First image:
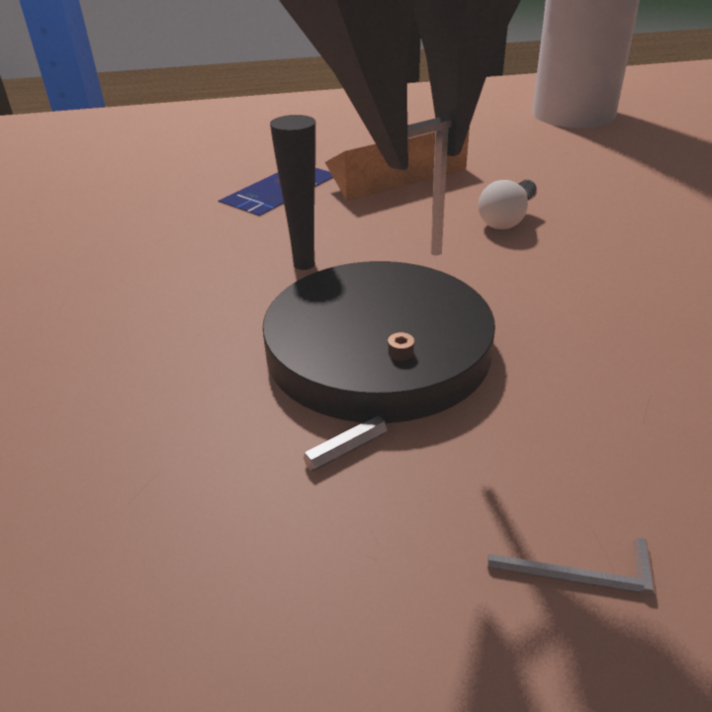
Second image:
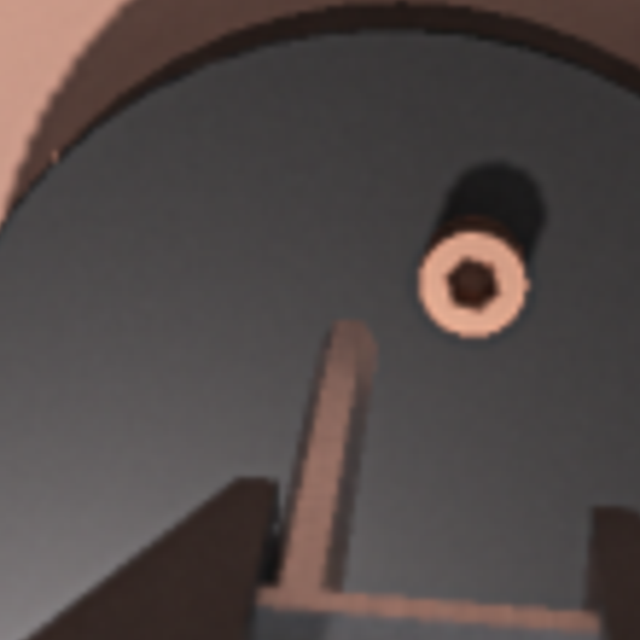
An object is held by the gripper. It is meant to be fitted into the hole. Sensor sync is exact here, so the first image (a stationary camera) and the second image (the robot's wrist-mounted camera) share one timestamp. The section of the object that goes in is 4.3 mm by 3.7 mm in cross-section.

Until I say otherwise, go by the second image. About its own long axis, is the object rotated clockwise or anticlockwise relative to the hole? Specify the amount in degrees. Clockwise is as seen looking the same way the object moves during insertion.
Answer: Unclear from this view: probably between 2° anticlockwise and 31° anticlockwise. I'd look again from closer, or from another side.
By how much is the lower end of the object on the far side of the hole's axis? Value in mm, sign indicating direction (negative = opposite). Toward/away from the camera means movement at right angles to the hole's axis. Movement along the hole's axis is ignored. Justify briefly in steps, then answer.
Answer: The second image: tip at [349, 343], hole at [472, 284]
The first image: tip at [436, 253], hole at [401, 340]
Let g be the gap along the axis, d the offset away from the second image's camera, and s the offset to the right in the second image
s ≈ -9.9 mm
In the second image it looks 4.6 mm out along the axis: 0.3 g + 0.95 d + 0.08 s = 4.6
In the first image it looks 31.0 mm out along the axis: 0.81 g + 0.49 d - 0.33 s = 31.0
Solving: g = 38.1 mm, d = -6.3 mm
=> -6.3
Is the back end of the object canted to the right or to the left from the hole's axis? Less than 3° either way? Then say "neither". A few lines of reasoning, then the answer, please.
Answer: Tip at [349, 343]
30 mm back along its center line: [319, 508]
If it were straight, that would be at [317, 504]
The difference has a component of 2.4 px to the right
At about 16.27 px/mm, that's 2.4 / 16.27 = 0.1 mm
Its back end leans asin(0.1 / 30) = 0° that way
=> neither
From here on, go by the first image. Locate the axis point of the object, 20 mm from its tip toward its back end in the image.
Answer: [438, 200]
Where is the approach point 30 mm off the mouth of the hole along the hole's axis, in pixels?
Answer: [402, 273]
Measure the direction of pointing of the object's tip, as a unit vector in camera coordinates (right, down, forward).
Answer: [0.03, 0.79, 0.61]
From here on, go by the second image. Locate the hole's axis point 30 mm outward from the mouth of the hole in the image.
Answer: [471, 396]
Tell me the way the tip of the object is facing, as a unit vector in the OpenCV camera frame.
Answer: [0.06, -0.13, 0.99]
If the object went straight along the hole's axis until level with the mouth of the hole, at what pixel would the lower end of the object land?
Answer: [375, 211]
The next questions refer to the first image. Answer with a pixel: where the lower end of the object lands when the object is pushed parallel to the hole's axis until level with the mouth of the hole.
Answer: [431, 340]
